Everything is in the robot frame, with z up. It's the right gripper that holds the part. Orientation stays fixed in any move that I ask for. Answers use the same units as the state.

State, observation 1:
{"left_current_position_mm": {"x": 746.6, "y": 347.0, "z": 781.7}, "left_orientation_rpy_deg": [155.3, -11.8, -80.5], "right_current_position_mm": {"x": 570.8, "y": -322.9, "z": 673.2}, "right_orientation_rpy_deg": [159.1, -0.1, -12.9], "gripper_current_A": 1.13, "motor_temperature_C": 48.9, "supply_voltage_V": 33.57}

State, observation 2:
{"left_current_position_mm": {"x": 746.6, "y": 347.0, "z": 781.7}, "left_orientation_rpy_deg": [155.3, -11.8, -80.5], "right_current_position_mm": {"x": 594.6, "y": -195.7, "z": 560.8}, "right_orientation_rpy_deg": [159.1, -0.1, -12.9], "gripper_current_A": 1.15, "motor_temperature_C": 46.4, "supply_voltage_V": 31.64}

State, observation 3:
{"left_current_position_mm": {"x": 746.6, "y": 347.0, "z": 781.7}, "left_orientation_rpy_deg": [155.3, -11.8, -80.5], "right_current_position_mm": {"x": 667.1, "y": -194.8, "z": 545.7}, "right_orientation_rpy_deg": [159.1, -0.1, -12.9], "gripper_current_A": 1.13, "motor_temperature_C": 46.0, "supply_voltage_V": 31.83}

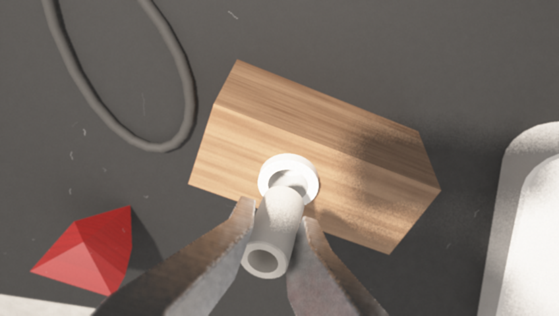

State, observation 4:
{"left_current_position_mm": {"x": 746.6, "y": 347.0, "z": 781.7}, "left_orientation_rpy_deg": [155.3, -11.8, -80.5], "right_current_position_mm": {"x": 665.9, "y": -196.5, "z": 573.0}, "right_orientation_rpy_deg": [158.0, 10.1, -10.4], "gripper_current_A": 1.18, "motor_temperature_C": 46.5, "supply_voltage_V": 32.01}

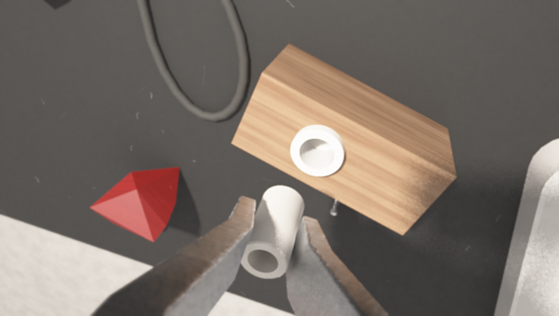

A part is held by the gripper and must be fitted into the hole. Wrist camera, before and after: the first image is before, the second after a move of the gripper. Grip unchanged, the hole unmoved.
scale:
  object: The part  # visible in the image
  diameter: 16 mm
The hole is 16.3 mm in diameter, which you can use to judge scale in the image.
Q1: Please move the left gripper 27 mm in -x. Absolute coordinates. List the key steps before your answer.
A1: Now at {"x": 746.6, "y": 347.0, "z": 781.7}
Move by {"x": -27.0, "y": 0.0, "z": 0.0}
x: 746.6 - 27.0 = 719.6
y: 347.0 + 0.0 = 347.0
z: 781.7 + 0.0 = 781.7
So: {"x": 719.6, "y": 347.0, "z": 781.7}
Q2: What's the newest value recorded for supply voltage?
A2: 32.01 V
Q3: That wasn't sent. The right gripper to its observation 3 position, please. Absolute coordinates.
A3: {"x": 667.1, "y": -194.8, "z": 545.7}
